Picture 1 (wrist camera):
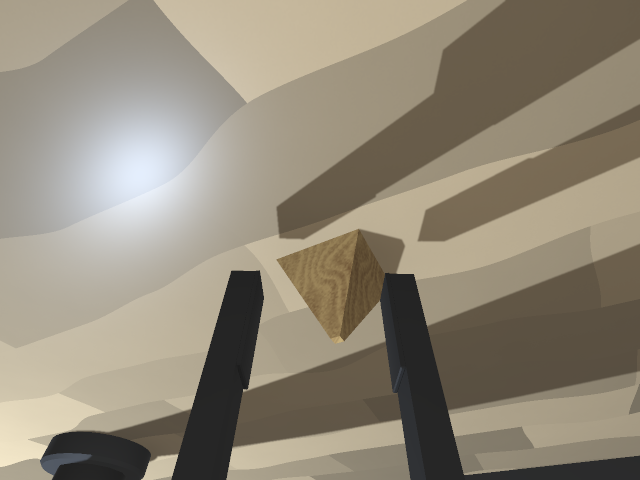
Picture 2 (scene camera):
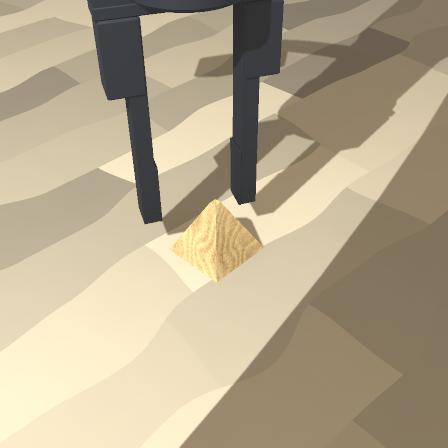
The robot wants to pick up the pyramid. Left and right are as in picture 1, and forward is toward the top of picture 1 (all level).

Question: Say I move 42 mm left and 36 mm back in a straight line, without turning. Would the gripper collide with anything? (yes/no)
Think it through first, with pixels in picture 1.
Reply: Path of the gripper's tip: (322, 285) to (232, 335)
Height above the table: 23 mm to 23 mm
After 12 mm, a finger hits the pyramid at (357, 311).
Answer: yes
